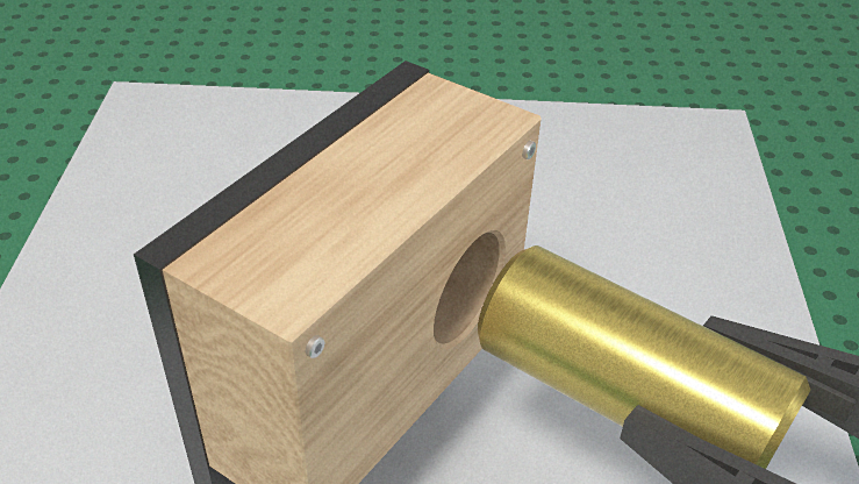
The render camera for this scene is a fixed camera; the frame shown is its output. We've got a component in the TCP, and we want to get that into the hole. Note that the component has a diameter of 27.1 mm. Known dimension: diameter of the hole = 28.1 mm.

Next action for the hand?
Shift the component 2.6 mm toward the bottom of the picture and 4.6 mm toward the viewer. Then guide it straight in.
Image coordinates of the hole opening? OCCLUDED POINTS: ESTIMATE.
(470, 290)
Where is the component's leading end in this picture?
(505, 294)
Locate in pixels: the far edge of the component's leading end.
(518, 301)
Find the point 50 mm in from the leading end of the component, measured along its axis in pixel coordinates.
(705, 399)
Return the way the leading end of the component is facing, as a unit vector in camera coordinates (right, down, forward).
[-0.80, -0.46, 0.38]
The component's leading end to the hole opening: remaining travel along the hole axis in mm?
6.4 mm
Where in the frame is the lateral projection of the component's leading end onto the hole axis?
(494, 302)
